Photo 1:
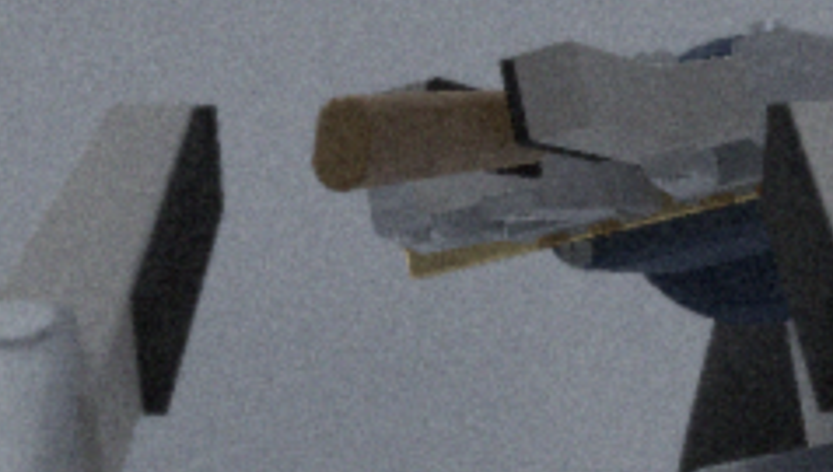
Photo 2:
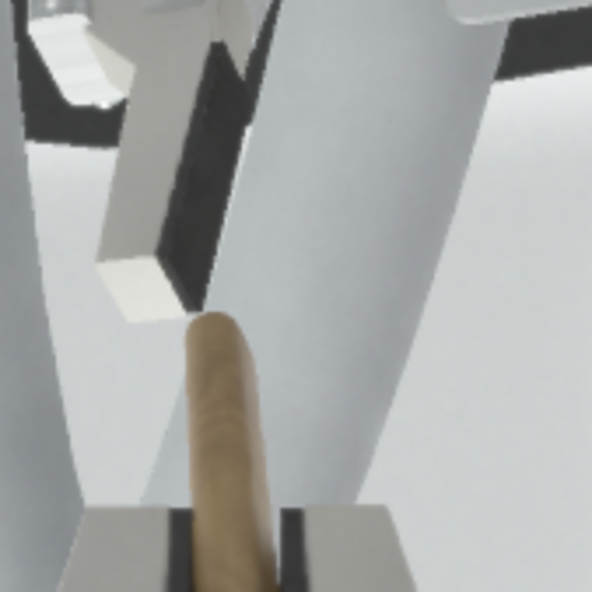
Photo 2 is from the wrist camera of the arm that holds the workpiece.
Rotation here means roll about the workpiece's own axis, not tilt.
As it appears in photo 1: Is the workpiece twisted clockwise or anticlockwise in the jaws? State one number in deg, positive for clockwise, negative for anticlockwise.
+23

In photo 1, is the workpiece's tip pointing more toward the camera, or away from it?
Toward

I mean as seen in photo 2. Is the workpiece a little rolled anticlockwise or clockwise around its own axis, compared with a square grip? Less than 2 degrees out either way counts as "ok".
Anticlockwise
